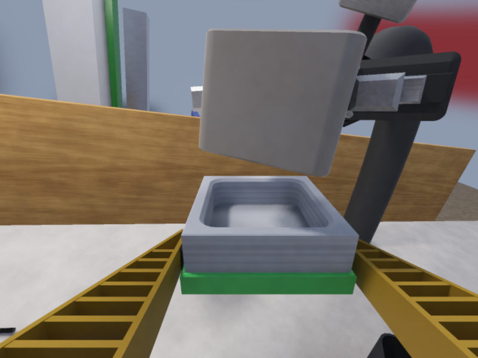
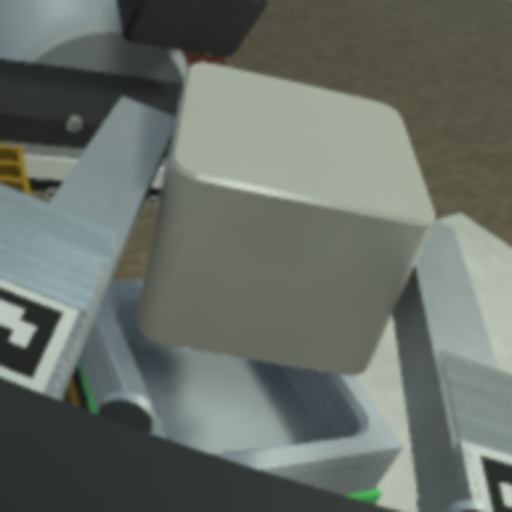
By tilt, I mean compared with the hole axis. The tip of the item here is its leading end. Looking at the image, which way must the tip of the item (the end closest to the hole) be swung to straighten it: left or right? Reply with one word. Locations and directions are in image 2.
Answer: left

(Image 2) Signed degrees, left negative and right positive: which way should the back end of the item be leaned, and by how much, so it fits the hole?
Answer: +5°

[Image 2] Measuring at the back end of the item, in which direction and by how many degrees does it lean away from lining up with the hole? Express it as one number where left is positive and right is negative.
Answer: +5°

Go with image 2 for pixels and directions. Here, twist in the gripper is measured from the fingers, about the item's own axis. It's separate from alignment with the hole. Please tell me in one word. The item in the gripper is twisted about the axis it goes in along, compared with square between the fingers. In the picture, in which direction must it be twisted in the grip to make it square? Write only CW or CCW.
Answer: CW

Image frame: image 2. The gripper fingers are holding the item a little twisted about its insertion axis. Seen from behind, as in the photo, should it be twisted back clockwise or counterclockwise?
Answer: Clockwise

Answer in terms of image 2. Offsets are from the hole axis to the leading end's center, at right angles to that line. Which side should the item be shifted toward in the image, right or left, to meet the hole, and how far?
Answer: Right, 3.6 mm

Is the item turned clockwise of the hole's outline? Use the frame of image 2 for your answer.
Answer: Yes.

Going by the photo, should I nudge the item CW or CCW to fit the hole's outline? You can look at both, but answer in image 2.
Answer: Nudge it 24° CCW.

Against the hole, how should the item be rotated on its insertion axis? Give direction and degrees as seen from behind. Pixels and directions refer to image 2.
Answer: Anticlockwise 24°

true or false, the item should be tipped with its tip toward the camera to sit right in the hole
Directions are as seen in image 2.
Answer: true

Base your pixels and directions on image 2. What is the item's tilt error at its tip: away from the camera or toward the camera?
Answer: The tip is off by 5° away from the camera.

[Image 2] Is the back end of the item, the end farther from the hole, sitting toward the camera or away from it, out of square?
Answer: Toward the camera
